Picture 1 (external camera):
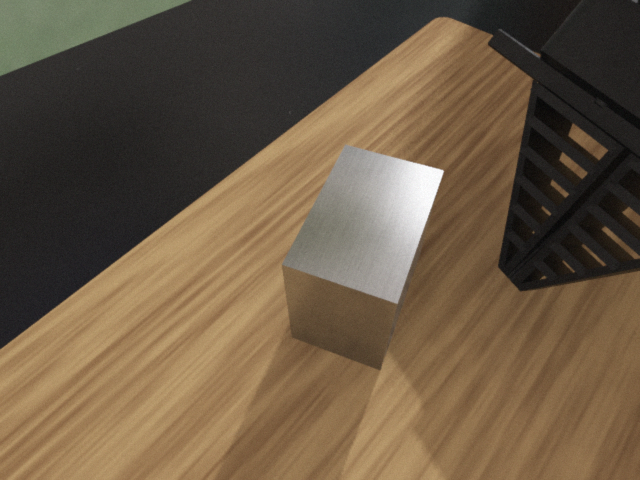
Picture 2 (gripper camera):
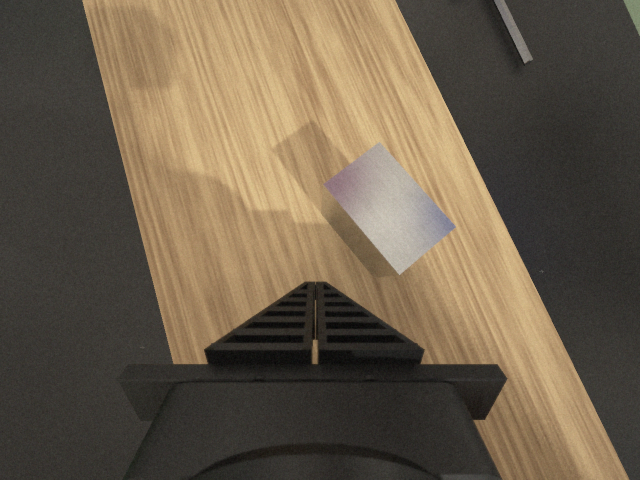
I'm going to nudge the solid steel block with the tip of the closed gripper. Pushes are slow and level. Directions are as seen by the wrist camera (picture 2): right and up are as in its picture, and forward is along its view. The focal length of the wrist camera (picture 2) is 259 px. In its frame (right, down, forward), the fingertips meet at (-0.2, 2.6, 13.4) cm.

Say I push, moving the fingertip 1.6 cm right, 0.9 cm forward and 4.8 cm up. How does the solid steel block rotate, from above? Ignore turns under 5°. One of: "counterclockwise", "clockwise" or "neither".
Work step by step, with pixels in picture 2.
The push goes from (315, 290) to (343, 201).
In picture 2, it goes mostly up.
The center of mass is at (376, 219).
The push's line passes left of the center of mass.
Pushing up, left of the center of mass, turns it clockwise.
Answer: clockwise
